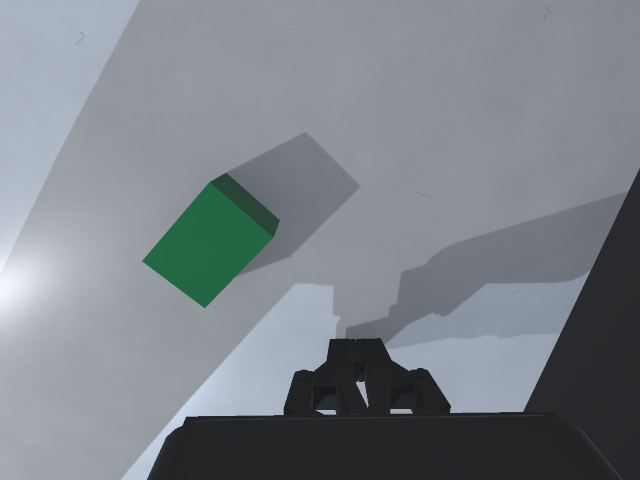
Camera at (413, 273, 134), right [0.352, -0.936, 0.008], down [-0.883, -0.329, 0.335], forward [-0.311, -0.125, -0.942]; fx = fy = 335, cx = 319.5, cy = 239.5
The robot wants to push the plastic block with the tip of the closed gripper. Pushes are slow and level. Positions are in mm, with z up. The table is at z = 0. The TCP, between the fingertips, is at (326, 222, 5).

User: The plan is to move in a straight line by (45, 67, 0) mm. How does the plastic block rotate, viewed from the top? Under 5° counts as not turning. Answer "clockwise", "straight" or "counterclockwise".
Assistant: counterclockwise
